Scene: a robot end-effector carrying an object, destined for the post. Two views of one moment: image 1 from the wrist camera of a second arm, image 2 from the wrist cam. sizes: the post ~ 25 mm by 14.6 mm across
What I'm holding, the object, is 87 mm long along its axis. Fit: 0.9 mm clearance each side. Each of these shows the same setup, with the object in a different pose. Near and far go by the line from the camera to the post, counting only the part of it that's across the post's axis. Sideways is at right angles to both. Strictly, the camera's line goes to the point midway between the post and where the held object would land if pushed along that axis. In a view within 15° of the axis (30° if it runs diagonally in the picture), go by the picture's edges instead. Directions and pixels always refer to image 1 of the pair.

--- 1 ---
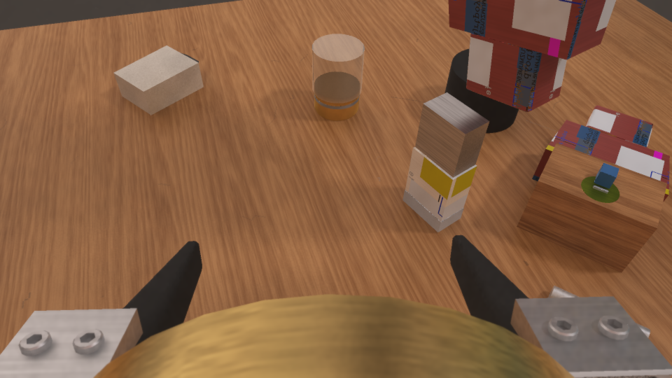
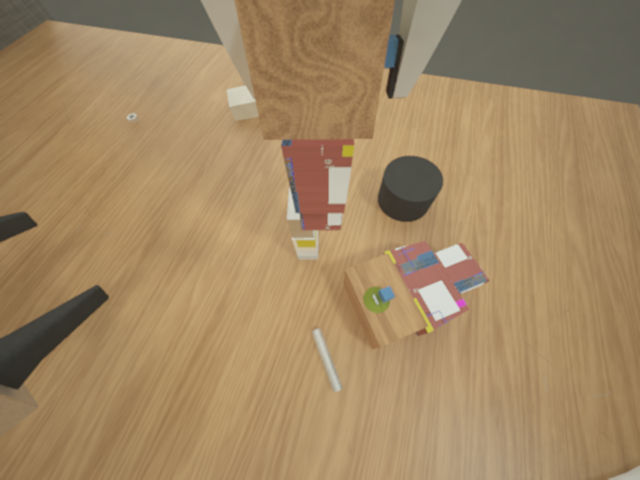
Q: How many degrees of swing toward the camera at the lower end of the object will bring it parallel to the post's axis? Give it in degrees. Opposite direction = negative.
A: -8

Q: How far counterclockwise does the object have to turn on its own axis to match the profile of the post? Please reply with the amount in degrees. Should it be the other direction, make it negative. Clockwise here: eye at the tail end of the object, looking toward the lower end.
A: 0

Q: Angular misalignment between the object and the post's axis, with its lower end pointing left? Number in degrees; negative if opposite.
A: -9
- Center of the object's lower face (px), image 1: (511, 92)
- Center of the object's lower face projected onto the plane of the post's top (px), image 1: (502, 117)

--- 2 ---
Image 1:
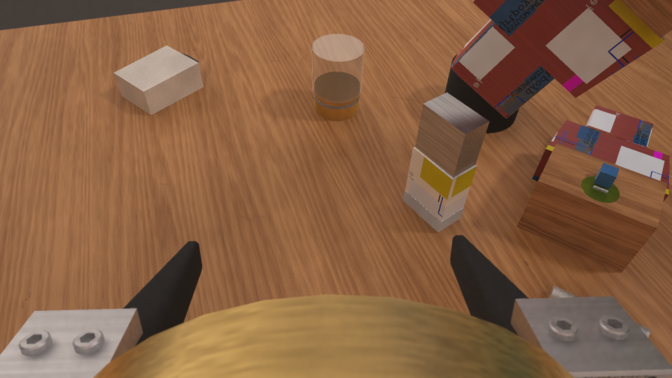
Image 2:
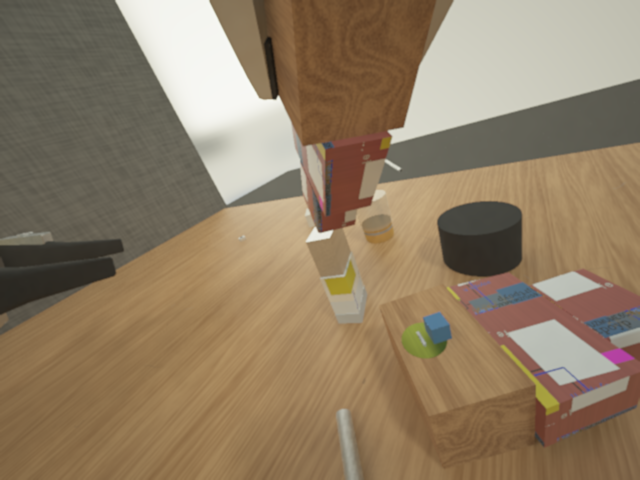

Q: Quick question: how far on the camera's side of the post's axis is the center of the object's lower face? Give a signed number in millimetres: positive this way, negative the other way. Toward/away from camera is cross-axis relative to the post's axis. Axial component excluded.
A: -5.2

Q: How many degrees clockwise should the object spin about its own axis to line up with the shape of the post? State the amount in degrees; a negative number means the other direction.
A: 29

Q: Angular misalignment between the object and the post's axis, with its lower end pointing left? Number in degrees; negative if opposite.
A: 31
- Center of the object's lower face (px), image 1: (481, 84)
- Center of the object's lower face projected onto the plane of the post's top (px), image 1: (474, 109)

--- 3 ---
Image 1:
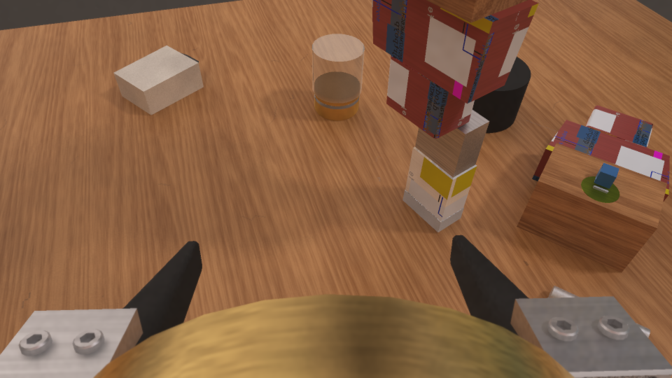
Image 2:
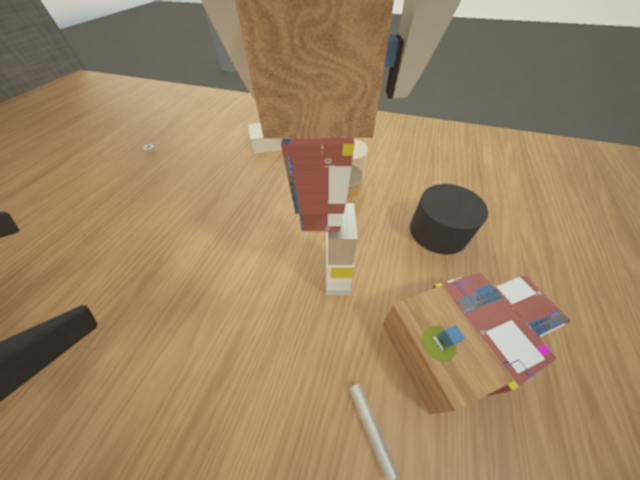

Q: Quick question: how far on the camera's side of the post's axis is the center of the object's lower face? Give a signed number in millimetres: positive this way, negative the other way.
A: 4.6

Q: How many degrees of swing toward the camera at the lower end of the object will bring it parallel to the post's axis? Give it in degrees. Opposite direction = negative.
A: -1

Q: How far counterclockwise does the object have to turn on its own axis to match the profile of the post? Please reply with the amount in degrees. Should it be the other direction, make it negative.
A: 0

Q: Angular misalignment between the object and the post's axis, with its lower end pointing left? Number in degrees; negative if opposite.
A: -1
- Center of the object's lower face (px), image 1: (426, 112)
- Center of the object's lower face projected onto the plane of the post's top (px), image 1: (426, 113)

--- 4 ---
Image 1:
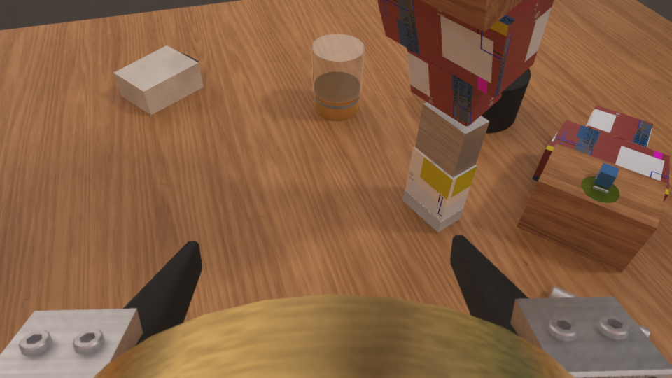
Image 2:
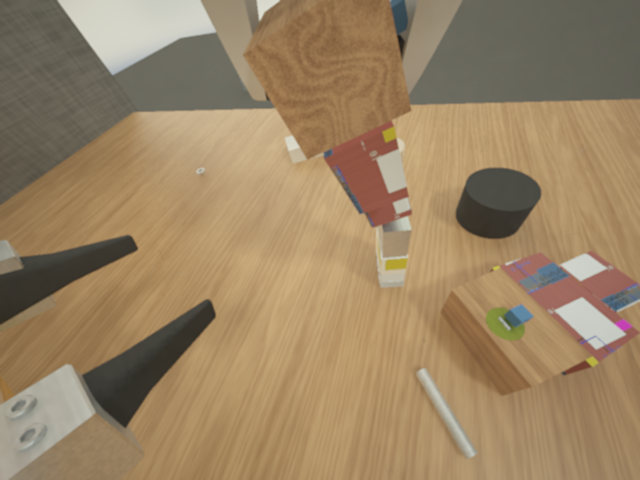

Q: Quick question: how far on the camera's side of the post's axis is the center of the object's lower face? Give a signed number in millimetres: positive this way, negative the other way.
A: 4.5

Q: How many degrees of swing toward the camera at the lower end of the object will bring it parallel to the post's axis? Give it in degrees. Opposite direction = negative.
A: 14

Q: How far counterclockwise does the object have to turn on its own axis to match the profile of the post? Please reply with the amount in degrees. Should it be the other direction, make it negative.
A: -4

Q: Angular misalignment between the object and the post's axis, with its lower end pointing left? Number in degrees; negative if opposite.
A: -9
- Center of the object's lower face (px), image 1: (454, 93)
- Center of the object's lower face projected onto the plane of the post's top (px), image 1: (448, 117)

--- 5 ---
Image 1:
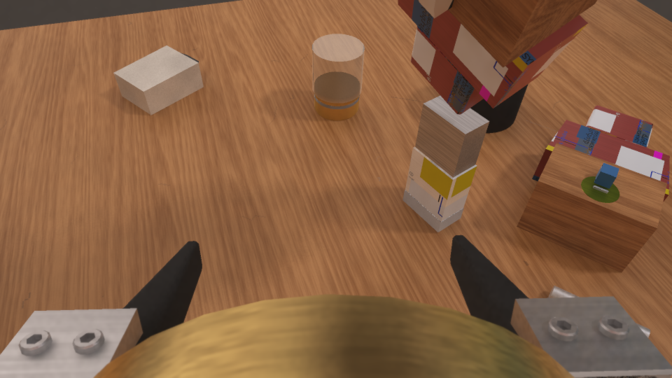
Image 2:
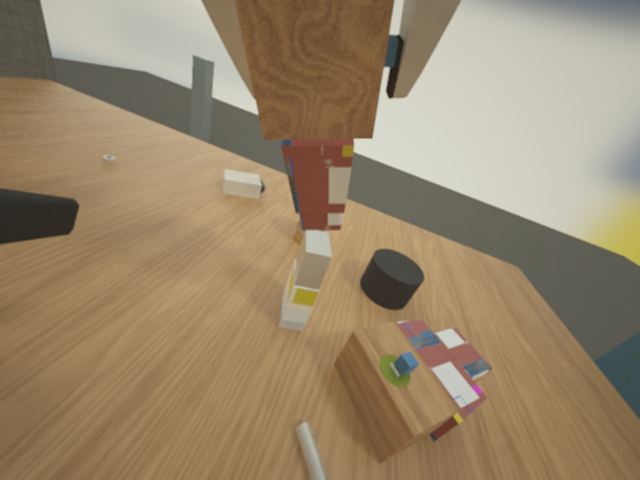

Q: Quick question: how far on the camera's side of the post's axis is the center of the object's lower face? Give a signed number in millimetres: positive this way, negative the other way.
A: 1.5

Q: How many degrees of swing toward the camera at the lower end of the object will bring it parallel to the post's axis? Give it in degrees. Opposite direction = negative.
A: 26

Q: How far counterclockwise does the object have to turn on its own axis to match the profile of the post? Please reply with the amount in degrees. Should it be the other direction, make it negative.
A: 1

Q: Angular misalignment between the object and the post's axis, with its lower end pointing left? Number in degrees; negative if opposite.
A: 4
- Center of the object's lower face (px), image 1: (453, 74)
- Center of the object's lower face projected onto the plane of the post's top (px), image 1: (444, 112)
